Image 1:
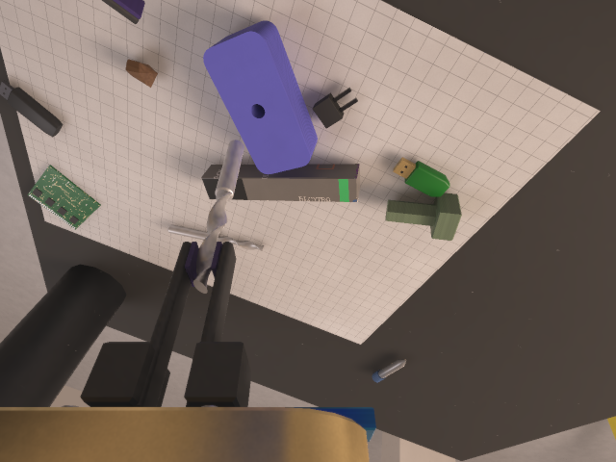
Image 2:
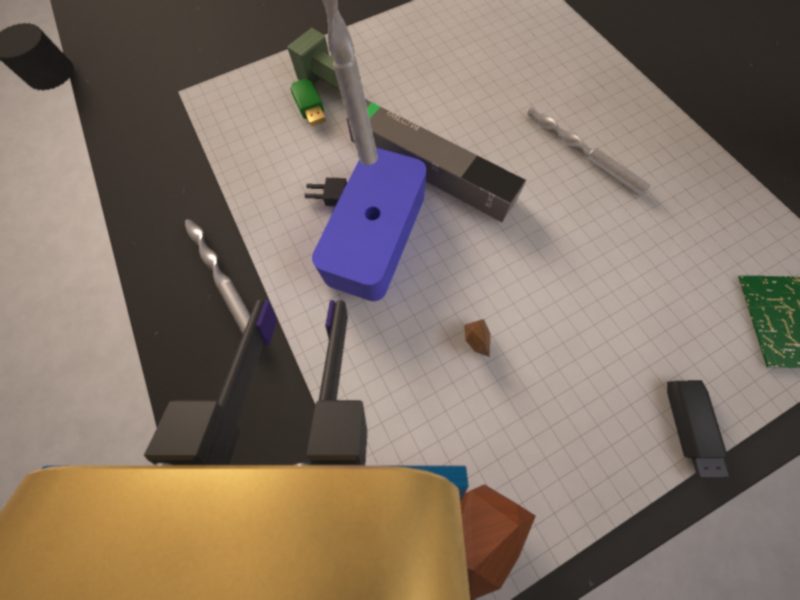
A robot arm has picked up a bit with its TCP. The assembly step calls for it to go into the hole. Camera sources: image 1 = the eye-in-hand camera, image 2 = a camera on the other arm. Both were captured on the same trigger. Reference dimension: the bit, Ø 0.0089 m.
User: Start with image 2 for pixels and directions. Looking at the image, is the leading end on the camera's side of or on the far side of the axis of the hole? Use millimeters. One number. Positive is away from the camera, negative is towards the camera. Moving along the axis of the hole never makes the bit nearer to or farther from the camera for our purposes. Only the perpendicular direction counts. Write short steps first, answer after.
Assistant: Image 2: leading end at [369, 160], hole at [372, 213]
Image 1: leading end at [236, 145], hole at [257, 111]
Let g be the gap along the axis, d the offset away from image 2's camera, and s the offset to the right in image 2
s ≈ 2.6 mm
In image 2 it looks 24.6 mm out along the axis: 0.55 g + 0.83 d - 0.01 s = 24.6
In image 1 it looks 2.0 mm across the axis (right is positive): 1.0 d - 0.01 s = 2.0
Solving: g = 41.7 mm, d = 2.0 mm
=> 2.0

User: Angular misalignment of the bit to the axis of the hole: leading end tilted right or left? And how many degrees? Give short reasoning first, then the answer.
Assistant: Leading end at [369, 160]
50 mm back along its center line: [340, 43]
If it were straight, that would be at [353, 58]
The difference has a component of 10.9 px left
At about 2.84 px/mm, that's 10.9 / 2.84 = 3.8 mm
Its back end leans asin(3.8 / 50) = 4° that way, so its leading end points right
=> Right, 4°

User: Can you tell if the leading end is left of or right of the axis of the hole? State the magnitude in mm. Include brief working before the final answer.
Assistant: Leading end at [369, 160], hole at [372, 213]
Gap along the axis ≈ 41.6 mm
Pushed straight in, it lands at [376, 209]
Its miss has a component of 4.5 px right
Scale that way ≈ 1.69 px/mm
Offset = 4.5 / 1.69 = 2.7 mm
=> Right, 2.7 mm

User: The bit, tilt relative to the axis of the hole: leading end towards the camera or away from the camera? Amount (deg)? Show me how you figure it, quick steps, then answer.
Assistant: If it were straight, the bit would be seen about 41° from end-on
It's seen about 53° from end-on
Its back end leans 53 - 41 = 12° away from the camera, so its leading end points towards the camera
=> Towards, 12°

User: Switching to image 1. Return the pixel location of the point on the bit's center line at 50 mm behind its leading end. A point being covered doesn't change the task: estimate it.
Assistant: [222, 202]

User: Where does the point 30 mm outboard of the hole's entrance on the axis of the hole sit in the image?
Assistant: [242, 131]

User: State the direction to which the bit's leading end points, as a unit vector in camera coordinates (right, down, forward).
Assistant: [0.00, -0.73, 0.69]

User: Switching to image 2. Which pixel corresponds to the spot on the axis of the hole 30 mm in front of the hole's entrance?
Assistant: [366, 180]

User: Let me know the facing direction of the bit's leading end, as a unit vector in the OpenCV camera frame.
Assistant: [0.13, 0.49, 0.86]

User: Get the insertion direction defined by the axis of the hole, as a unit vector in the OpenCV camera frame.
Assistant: [0.02, 0.33, 0.94]

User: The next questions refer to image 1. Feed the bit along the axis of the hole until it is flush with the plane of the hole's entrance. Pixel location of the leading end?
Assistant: [258, 116]

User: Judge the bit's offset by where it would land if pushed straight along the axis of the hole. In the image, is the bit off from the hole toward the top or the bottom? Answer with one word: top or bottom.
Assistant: bottom

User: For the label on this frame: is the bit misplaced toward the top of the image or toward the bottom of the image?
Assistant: Bottom
